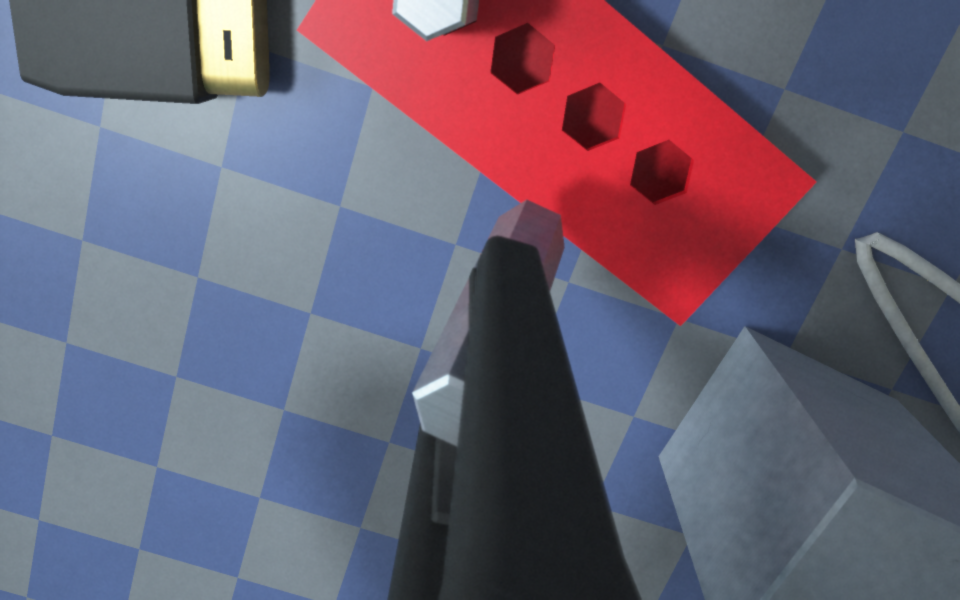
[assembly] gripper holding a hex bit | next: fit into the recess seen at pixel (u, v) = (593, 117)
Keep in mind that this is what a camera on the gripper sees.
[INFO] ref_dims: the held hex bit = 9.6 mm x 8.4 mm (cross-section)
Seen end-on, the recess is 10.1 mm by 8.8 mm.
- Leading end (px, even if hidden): (532, 229)
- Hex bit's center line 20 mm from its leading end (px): (497, 315)
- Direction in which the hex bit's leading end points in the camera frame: [0.25, -0.56, 0.79]
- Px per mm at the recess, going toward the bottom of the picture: 6.9
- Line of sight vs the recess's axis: 9°
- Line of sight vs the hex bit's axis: 31°
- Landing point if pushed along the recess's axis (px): (529, 199)
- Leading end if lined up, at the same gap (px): (607, 135)

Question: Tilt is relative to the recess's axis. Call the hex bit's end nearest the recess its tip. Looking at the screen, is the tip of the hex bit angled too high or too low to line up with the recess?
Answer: Too high

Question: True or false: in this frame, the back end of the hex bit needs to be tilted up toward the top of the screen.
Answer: True

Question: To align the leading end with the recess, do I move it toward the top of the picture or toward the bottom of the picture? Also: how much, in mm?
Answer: 12.5 mm up

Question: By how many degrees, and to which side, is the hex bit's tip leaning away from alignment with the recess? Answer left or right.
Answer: 12 degrees, right

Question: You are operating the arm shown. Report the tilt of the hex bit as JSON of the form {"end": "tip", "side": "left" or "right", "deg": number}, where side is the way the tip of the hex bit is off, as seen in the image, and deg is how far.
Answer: {"end": "tip", "side": "right", "deg": 12}

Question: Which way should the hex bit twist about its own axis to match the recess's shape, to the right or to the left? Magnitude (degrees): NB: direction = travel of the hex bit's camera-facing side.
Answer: 15° right
